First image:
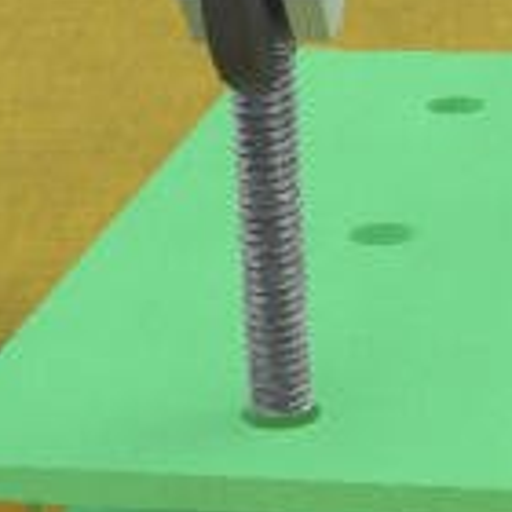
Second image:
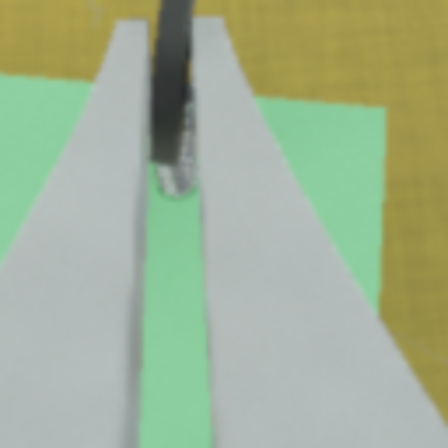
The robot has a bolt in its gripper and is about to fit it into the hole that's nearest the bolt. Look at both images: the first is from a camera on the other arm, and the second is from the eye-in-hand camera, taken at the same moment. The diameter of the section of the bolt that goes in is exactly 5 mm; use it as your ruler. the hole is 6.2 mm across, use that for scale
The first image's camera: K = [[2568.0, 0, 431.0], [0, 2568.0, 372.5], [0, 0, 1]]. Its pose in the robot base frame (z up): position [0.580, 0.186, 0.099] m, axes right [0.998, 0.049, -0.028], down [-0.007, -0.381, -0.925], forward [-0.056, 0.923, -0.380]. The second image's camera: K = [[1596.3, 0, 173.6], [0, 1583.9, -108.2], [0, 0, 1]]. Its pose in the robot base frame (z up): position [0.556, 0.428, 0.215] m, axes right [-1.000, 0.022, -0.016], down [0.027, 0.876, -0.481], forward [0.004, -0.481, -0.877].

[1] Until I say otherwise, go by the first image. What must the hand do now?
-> It's lined up and straight, so slide it straight in.
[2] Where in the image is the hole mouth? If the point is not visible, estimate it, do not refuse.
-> [280, 413]
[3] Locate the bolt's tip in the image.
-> [280, 405]
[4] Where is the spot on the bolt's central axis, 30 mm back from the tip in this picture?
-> [259, 18]
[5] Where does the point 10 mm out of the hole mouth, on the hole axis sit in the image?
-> [274, 289]
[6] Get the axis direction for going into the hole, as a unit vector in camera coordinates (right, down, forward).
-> [0.03, 0.92, 0.38]
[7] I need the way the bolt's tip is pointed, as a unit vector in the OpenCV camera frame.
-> [0.03, 0.92, 0.38]
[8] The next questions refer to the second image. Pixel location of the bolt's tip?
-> [177, 177]
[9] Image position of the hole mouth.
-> [177, 177]
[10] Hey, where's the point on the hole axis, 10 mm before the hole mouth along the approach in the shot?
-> [176, 150]
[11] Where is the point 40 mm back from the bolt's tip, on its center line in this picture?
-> [171, 51]
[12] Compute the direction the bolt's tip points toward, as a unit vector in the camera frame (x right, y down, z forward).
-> [0.02, 0.48, 0.87]
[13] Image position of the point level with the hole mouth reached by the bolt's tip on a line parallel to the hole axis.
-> [177, 179]
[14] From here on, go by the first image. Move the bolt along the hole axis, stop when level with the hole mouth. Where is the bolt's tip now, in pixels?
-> [281, 412]
